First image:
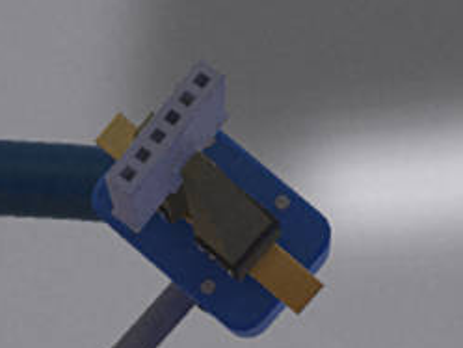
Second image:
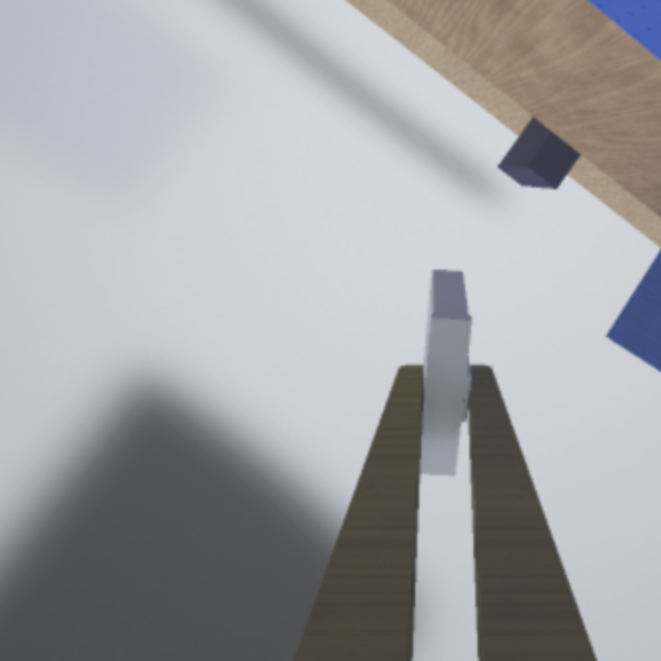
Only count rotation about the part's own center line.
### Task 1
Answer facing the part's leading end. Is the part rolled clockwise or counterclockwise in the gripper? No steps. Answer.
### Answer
counterclockwise

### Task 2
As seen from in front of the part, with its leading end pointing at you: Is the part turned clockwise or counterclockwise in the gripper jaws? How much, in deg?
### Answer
5.0° counterclockwise

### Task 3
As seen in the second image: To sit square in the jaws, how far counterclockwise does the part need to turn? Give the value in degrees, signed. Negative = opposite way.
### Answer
+5.0

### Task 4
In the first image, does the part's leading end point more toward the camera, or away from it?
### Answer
toward

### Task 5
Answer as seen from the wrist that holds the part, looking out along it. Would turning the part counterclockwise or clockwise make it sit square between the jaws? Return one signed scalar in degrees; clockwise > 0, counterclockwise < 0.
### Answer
-5.0
